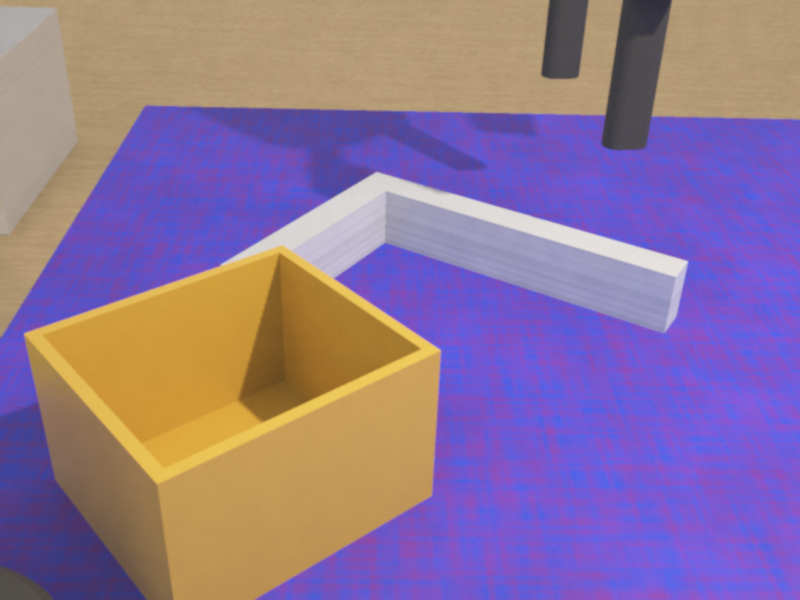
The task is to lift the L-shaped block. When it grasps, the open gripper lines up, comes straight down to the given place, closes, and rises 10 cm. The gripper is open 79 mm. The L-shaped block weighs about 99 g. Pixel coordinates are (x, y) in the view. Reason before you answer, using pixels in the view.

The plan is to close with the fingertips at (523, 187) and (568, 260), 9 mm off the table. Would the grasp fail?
Way in: a finger hits the L-shaped block at (557, 231).
Answer: Yes.
